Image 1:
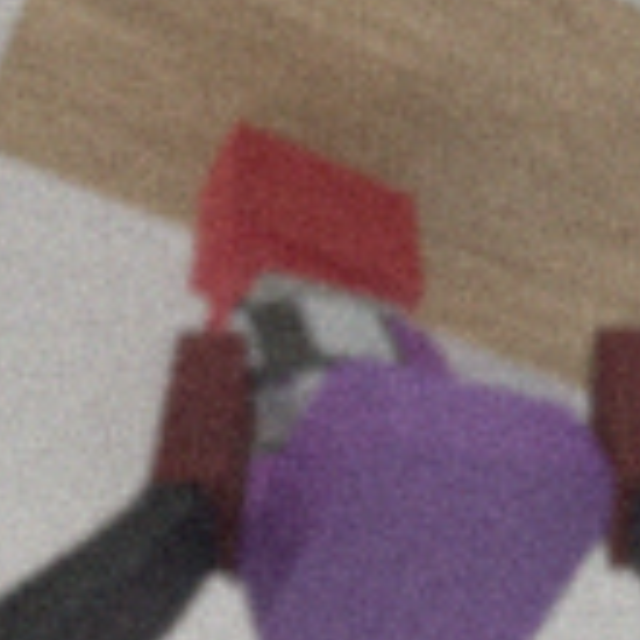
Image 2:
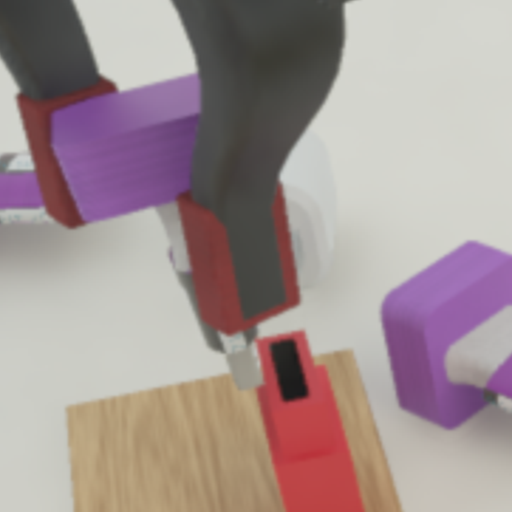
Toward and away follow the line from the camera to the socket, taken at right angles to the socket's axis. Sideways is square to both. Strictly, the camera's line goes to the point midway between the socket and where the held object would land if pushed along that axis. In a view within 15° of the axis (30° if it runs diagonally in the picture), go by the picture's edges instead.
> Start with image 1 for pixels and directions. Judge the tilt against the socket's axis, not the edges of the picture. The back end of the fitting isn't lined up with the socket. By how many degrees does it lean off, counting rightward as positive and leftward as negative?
+14°

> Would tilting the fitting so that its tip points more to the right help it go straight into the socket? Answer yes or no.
yes

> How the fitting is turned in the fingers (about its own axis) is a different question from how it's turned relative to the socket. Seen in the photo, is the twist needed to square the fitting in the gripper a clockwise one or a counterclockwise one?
It's a counterclockwise twist.

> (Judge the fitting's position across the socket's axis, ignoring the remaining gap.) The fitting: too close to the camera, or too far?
Too close

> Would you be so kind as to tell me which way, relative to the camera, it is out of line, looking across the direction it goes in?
Toward the camera

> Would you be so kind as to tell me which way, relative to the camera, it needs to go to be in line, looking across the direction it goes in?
Away from the camera

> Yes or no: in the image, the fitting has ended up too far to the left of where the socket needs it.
No
